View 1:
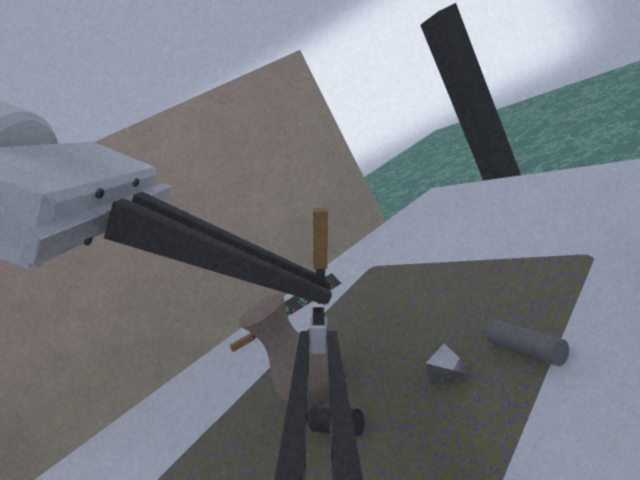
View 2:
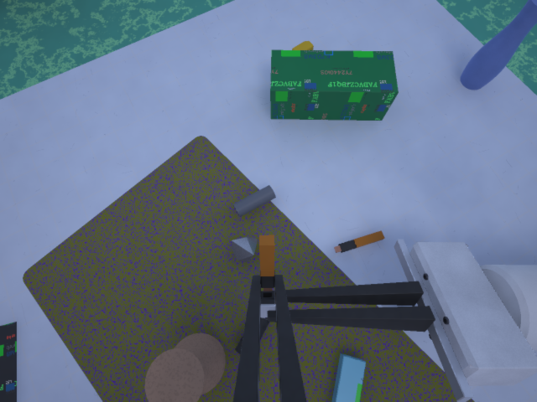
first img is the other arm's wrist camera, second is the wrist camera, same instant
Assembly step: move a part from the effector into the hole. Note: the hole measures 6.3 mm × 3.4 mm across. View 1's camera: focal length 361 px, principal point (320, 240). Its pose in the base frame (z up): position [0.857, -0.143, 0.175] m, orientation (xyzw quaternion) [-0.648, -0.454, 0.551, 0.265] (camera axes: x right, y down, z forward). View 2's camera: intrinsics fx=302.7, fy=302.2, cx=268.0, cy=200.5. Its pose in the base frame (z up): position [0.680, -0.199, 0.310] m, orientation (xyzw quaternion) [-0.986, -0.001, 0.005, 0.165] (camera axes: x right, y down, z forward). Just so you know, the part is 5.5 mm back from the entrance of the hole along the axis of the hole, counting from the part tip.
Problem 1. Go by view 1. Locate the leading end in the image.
(320, 301)

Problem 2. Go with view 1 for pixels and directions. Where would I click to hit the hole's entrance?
(318, 310)

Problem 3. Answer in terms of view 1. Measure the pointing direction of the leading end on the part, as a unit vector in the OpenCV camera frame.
[0.00, 0.96, 0.30]

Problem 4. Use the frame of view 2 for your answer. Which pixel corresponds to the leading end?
(267, 289)

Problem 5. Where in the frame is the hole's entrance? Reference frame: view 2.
(267, 294)

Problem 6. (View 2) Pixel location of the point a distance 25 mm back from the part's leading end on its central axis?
(267, 267)

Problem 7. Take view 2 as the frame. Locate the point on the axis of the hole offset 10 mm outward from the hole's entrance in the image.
(267, 286)

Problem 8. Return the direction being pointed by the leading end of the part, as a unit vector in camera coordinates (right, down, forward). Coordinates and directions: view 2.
[0.01, 0.73, 0.68]

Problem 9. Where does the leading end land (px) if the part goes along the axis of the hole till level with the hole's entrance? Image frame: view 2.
(267, 293)

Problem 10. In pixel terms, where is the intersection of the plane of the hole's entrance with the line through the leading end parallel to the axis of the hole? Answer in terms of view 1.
(320, 310)

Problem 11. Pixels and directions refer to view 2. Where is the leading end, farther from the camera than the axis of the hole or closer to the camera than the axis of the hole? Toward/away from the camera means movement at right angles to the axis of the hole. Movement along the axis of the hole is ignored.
farther

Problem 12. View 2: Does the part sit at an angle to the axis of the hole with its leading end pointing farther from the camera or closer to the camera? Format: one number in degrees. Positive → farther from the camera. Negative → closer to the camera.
0

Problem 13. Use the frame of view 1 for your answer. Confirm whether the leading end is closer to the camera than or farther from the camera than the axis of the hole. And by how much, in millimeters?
0.1 mm closer
